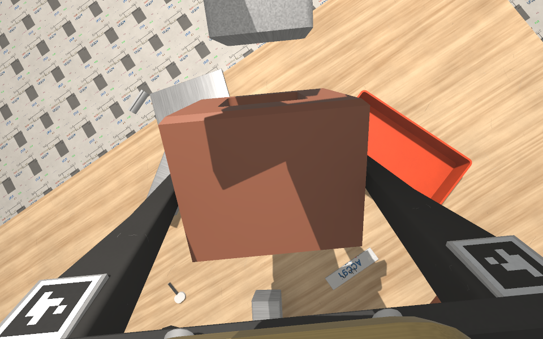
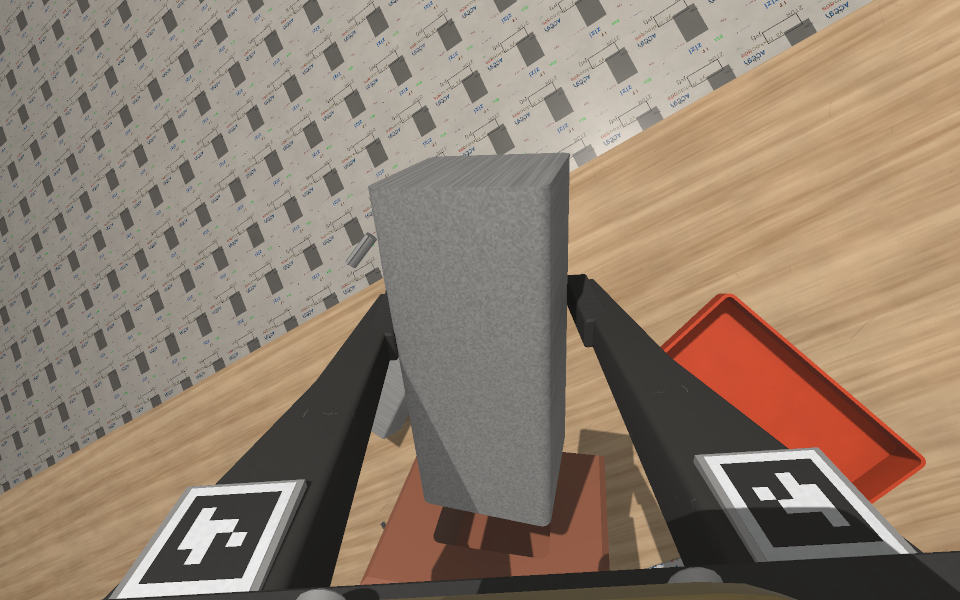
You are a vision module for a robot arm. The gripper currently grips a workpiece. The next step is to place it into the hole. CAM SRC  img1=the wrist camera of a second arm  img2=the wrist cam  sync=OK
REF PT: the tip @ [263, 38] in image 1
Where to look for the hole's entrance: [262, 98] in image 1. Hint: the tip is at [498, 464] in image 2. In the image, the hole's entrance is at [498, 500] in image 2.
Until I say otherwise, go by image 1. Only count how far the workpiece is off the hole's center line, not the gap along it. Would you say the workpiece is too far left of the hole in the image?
No
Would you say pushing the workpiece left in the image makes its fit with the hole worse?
No
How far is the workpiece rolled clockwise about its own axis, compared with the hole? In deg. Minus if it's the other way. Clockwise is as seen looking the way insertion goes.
4
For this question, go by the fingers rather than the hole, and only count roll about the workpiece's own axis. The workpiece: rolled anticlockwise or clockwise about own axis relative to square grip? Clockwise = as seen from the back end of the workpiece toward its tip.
clockwise
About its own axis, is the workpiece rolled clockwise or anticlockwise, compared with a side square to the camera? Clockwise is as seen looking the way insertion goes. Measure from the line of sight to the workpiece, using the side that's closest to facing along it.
clockwise
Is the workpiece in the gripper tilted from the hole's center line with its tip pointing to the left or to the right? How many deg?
0°
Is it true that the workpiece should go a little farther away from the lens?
Yes
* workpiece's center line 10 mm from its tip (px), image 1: [261, 11]
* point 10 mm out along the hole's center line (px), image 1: [260, 76]
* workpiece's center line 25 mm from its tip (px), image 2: [494, 402]
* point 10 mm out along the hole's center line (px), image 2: [496, 481]
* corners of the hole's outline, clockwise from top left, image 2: [459, 455], [555, 465], [548, 559], [431, 541]
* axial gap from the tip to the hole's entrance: 25.5 mm
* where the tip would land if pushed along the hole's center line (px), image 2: [502, 517]
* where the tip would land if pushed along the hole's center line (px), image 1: [268, 99]
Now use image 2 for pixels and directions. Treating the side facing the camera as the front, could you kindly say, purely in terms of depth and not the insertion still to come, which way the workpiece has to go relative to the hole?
Toward the back
